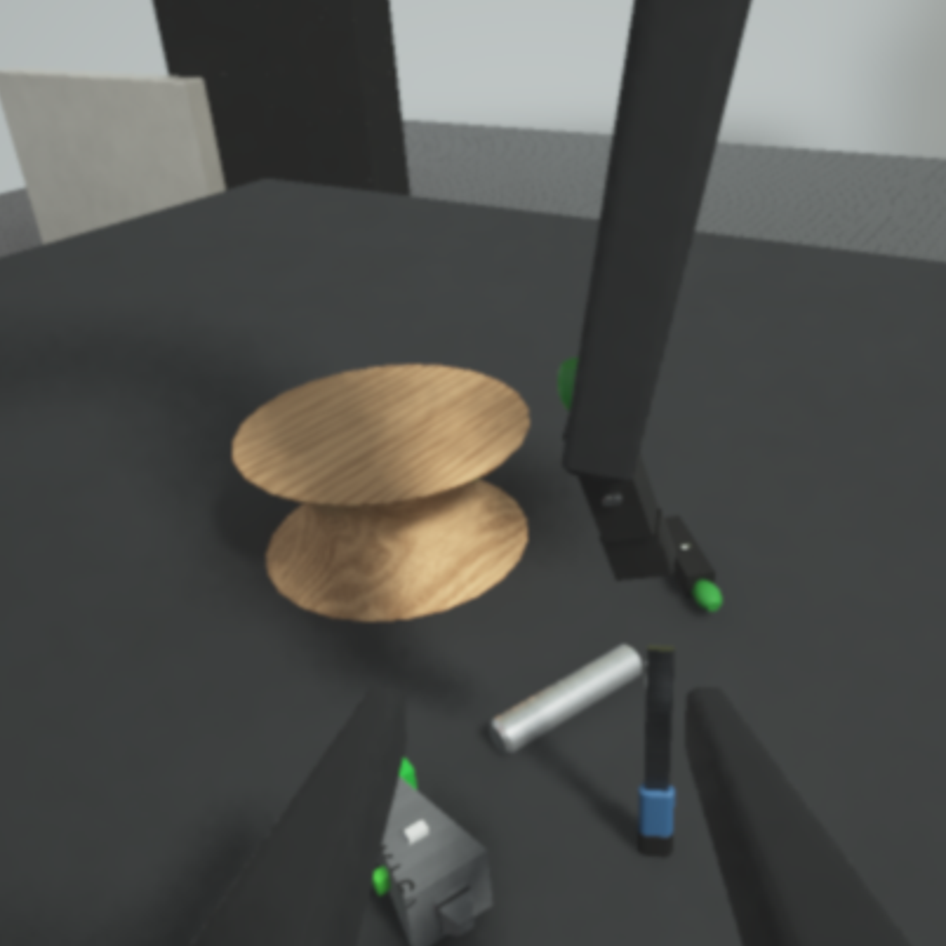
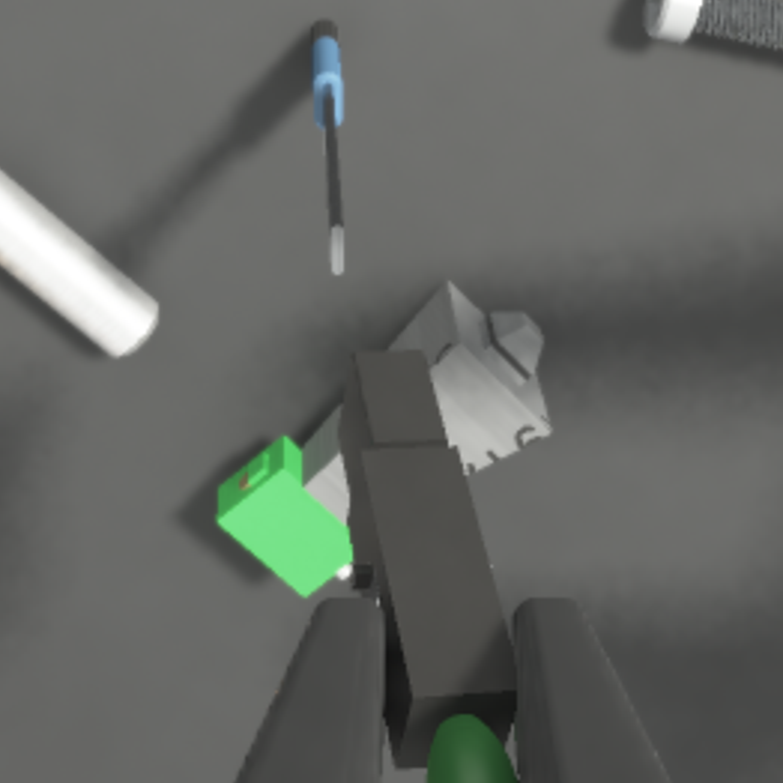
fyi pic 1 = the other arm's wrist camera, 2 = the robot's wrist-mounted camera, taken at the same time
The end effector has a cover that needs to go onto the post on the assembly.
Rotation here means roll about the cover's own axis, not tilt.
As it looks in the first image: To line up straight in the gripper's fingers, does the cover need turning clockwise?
No
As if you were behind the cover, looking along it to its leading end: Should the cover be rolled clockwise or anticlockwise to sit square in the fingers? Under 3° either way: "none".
Anticlockwise
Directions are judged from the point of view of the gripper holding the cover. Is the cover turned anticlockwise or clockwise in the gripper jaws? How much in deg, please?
Clockwise, 9°
